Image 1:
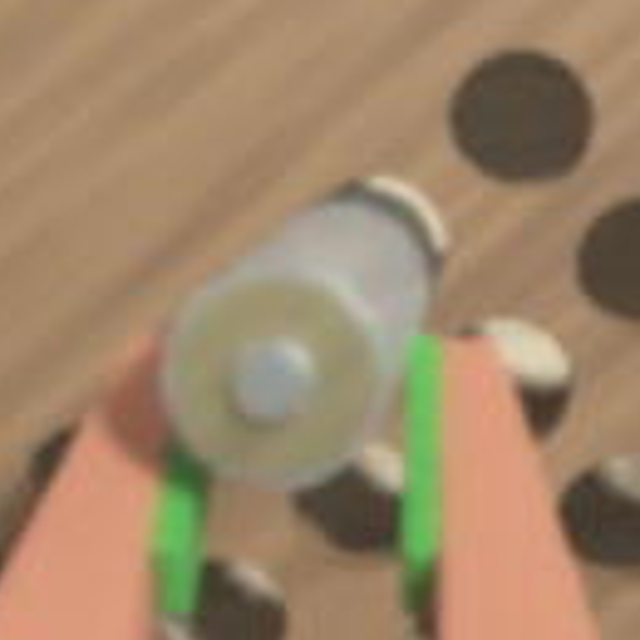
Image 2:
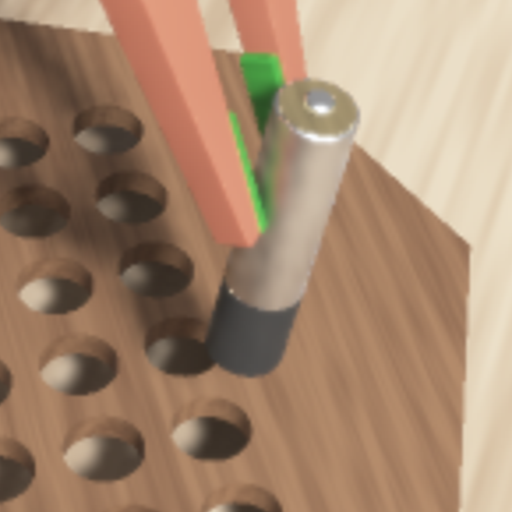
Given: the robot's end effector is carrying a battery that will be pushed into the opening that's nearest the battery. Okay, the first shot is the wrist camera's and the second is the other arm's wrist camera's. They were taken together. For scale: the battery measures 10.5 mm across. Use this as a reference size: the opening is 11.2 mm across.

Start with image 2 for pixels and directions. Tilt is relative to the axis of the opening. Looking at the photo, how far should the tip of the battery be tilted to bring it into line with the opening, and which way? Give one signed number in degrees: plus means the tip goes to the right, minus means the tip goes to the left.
6°
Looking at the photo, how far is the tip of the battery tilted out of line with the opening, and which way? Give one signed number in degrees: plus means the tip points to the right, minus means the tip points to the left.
-6°
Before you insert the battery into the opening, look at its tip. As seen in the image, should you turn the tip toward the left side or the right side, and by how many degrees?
The right side, 6 degrees
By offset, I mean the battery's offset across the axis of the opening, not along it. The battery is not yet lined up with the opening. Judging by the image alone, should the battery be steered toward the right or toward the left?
Toward the left
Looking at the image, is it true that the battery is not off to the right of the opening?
No
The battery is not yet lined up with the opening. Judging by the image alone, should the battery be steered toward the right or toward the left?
Toward the left
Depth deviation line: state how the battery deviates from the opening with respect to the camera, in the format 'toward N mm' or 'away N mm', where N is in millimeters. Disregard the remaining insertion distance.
toward 0.8 mm
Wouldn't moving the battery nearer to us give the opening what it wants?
No
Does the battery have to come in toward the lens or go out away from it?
out
